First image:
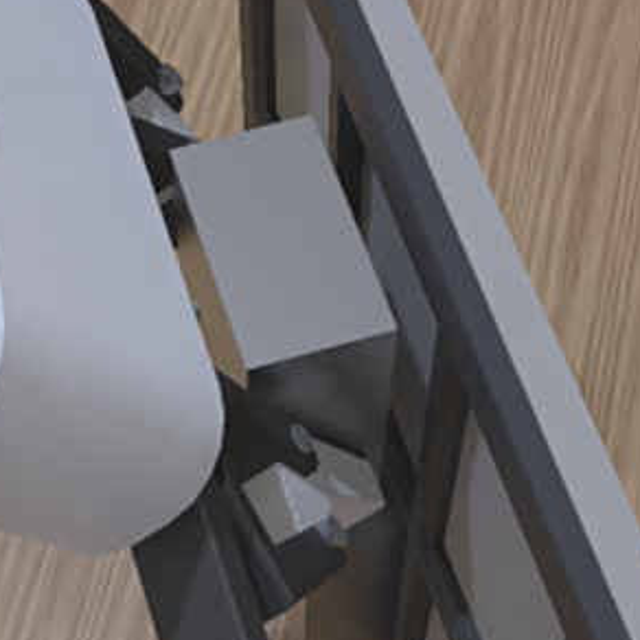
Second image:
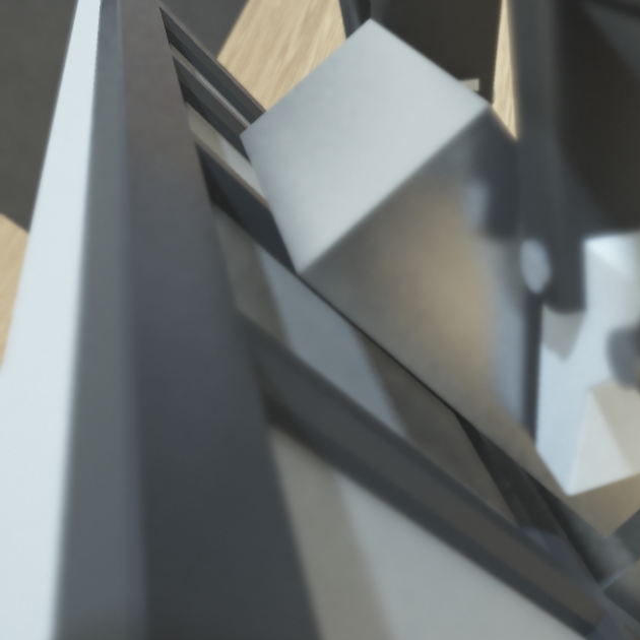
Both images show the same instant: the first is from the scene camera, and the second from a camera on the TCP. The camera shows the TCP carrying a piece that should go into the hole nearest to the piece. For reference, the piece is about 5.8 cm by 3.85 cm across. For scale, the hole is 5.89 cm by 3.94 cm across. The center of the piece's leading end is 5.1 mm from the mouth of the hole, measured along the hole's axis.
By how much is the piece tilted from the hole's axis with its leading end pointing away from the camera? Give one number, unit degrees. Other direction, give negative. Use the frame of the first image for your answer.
1
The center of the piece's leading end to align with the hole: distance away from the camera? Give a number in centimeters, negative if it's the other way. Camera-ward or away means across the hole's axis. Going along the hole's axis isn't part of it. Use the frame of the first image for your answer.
0.00
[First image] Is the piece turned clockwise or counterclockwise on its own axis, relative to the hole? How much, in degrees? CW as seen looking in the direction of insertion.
0°
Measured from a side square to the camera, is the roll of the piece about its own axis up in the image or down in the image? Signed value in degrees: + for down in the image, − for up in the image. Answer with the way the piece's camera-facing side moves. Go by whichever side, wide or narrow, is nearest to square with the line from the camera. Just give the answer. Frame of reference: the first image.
-30
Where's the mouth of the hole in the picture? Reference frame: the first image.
(376, 318)
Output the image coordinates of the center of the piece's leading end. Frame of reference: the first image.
(346, 327)
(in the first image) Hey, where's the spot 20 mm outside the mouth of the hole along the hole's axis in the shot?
(254, 351)
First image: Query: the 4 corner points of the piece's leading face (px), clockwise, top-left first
(311, 114), (397, 328), (375, 513), (305, 325)
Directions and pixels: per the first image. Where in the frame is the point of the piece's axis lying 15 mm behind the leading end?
(254, 351)
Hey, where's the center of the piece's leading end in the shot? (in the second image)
(428, 343)
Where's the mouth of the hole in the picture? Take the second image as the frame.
(398, 369)
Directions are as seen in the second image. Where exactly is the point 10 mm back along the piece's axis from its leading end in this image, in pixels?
(487, 291)
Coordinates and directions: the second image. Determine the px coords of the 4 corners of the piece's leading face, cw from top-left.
(239, 135), (493, 378), (605, 538), (298, 273)
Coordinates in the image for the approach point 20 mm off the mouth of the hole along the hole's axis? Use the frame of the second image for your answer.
(516, 267)
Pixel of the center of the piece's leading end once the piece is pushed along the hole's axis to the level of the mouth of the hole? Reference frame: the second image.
(398, 369)
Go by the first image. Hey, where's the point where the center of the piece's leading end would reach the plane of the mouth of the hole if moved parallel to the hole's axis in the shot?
(376, 318)
